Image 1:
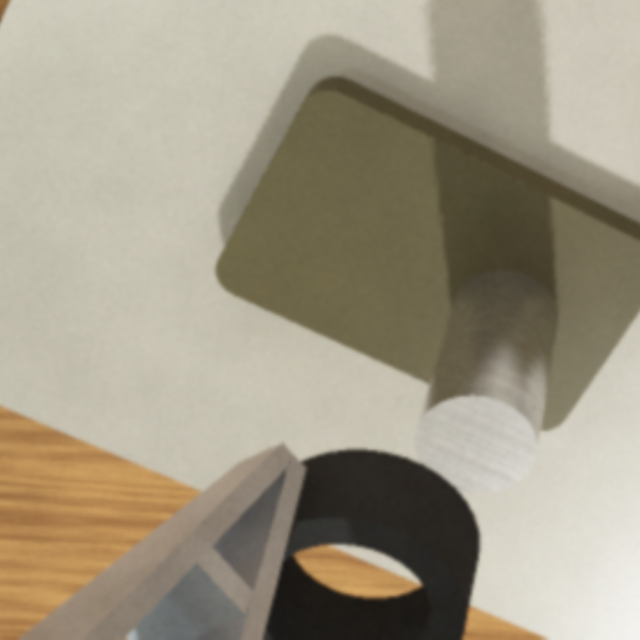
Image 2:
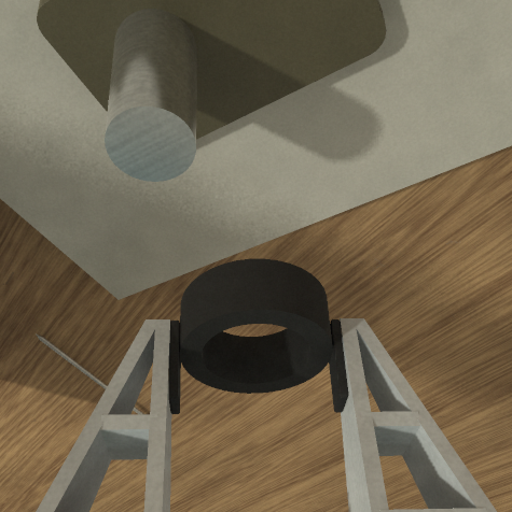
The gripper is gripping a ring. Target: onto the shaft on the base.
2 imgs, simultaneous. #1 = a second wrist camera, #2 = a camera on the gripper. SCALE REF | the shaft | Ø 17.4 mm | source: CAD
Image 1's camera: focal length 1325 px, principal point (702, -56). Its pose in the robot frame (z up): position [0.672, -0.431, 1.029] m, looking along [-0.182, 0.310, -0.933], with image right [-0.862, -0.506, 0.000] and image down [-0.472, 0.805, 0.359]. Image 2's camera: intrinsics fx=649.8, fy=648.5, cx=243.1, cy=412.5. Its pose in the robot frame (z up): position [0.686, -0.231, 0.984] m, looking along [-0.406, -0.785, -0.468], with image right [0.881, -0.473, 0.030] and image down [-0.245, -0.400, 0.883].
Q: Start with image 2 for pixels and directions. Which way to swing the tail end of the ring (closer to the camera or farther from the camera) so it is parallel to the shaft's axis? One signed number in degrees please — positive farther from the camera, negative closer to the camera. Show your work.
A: Leading end at (253, 306)
10 mm back along its center line: (256, 355)
If it were straight, that would be at (256, 355)
The difference has a component of 0.0 px closer to the camera
At about 3.32 px/mm, that's 0.0 / 3.32 = 0.0 mm
Its tail end leans asin(0.0 / 10) = 0° that way
Answer: 0
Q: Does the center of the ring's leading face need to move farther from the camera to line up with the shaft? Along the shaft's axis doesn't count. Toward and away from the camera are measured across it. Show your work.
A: Image 2: leading end at (253, 306), shaft at (150, 146)
Image 1: leading end at (368, 536), shaft at (476, 445)
Let g be the gap along the axis, d the offset away from image 2's camera, and s the offset to the right in image 2
s ≈ 18.8 mm
In image 2 it looks 23.9 mm out along the axis: 0.64 g + 0.76 d - 0.08 s = 23.9
In image 1 it looks 11.4 mm out along the axis: 0.68 g - 0.49 d - 0.55 s = 11.4
Solving: g = 34.9 mm, d = 4.0 mm
Answer: no
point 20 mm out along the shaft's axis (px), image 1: (450, 556)
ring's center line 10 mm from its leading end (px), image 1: (345, 610)
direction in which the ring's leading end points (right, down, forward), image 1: [0.00, -0.36, 0.93]
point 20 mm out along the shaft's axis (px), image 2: (146, 224)
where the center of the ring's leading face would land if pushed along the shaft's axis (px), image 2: (247, 165)
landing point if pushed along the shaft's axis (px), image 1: (428, 338)
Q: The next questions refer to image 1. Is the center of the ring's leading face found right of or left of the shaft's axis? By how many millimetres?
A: left, 10.1 mm
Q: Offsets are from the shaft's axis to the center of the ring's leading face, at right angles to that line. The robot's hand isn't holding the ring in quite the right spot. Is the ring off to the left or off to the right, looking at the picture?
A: It's off to the left.
